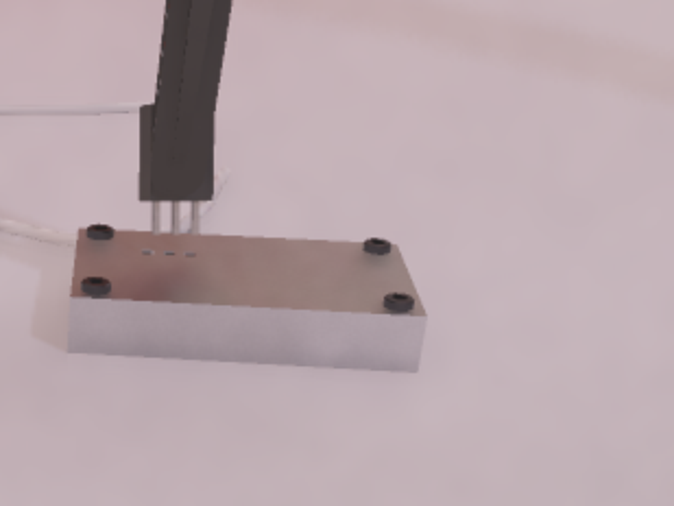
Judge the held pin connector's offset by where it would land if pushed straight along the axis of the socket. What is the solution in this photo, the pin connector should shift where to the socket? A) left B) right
A
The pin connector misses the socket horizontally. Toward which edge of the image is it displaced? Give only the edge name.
right
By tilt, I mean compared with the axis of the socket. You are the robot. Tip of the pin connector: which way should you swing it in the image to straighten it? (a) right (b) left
b
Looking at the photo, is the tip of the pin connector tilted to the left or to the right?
To the right.
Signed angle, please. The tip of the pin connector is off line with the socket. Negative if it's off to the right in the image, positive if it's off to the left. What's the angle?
-4°
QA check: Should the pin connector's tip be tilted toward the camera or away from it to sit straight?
The tip should be tilted 17° away from the camera.
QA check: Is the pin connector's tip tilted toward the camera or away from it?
The tip is tilted 17° toward the camera.
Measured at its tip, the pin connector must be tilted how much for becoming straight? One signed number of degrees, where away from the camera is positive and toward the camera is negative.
+17°
